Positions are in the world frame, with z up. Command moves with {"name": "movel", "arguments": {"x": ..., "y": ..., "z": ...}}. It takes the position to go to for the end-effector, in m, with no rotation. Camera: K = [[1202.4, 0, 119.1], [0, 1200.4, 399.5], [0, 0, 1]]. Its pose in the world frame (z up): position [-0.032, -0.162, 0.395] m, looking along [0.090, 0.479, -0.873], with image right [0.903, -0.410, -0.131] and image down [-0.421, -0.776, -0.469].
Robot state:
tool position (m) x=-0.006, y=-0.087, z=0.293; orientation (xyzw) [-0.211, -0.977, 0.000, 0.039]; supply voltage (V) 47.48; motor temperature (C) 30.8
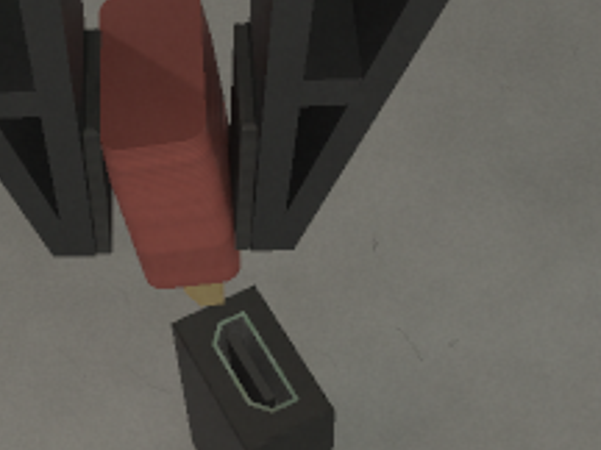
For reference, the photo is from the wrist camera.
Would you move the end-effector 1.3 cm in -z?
{"name": "movel", "arguments": {"x": -0.006, "y": -0.087, "z": 0.280}}
